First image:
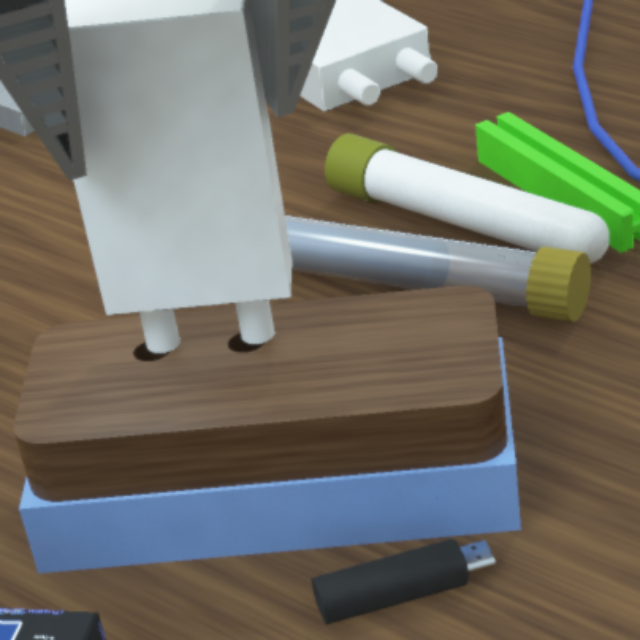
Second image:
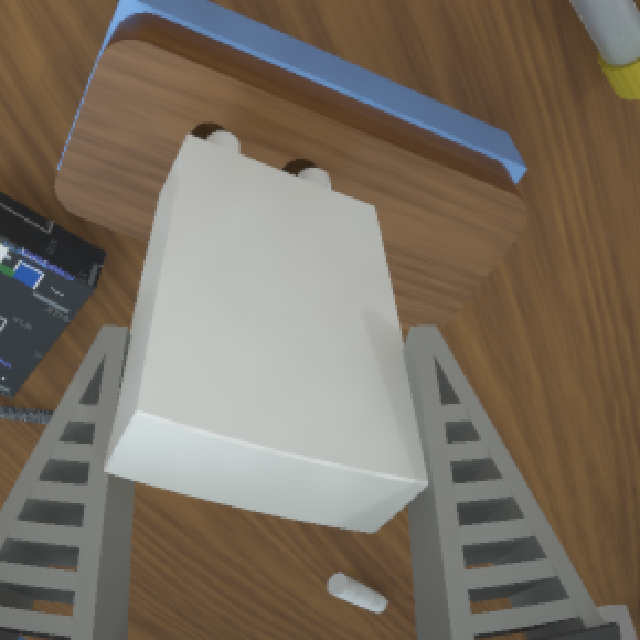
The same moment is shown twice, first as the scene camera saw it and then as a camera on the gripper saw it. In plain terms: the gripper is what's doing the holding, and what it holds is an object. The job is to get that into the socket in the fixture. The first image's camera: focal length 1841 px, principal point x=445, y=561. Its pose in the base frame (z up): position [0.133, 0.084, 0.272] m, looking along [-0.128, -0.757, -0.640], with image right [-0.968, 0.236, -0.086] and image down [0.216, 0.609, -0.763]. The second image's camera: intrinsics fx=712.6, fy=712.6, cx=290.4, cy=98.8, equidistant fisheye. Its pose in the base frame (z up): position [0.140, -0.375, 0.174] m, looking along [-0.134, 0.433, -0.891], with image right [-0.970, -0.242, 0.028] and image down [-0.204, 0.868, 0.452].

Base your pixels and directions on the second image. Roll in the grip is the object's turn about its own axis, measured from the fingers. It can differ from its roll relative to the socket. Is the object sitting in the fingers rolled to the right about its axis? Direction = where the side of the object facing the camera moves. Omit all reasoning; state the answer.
yes
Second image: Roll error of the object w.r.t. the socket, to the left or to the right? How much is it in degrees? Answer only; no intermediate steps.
0 degrees
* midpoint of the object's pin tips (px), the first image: x=211, y=341
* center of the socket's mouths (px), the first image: x=199, y=346
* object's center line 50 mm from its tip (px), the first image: x=172, y=150
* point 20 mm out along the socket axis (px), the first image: x=184, y=273
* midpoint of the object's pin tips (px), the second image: x=268, y=163
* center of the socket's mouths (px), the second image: x=255, y=158
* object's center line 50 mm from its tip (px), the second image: x=268, y=319
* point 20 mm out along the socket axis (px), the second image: x=254, y=209
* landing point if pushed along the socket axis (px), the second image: x=268, y=161
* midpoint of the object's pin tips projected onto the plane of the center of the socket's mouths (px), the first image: x=211, y=344
